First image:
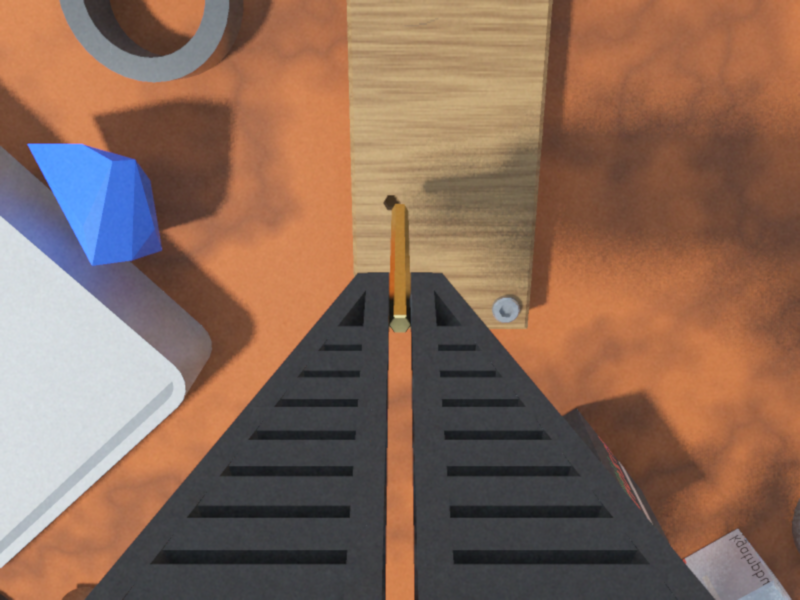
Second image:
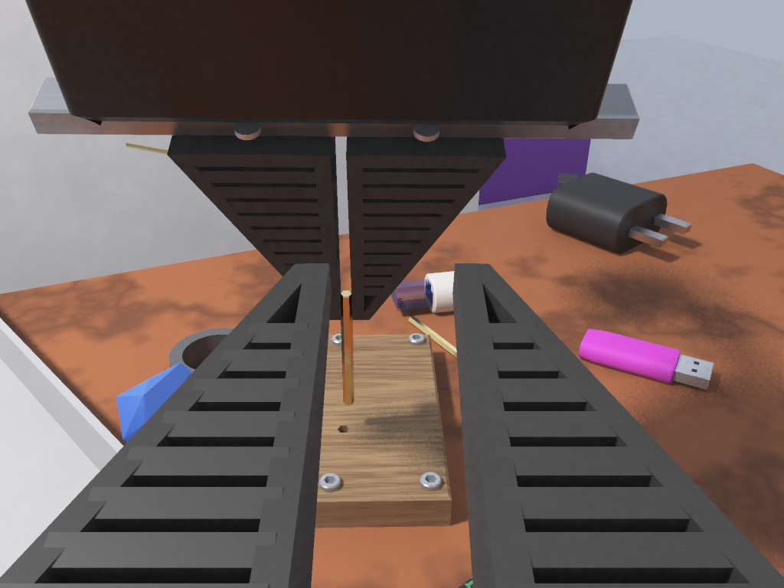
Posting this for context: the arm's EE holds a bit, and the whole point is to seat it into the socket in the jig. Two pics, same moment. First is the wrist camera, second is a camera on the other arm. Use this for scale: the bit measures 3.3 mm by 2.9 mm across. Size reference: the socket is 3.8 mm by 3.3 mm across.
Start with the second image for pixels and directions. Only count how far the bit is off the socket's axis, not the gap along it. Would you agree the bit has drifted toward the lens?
No

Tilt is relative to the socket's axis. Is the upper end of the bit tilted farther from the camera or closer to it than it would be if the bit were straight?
closer

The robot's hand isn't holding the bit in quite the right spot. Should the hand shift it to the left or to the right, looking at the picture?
It should shift it to the left.
